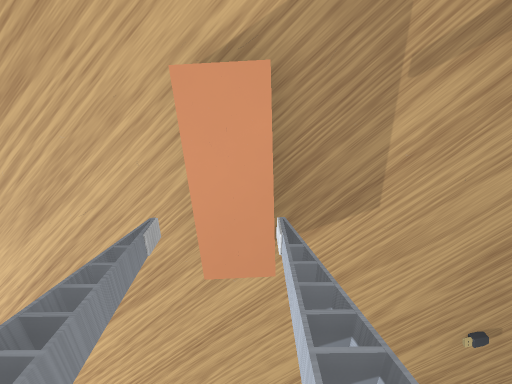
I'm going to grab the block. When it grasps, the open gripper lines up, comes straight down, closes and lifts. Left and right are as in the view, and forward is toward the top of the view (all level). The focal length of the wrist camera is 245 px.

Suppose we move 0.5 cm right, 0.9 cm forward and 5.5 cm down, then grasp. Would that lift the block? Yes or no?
Yes
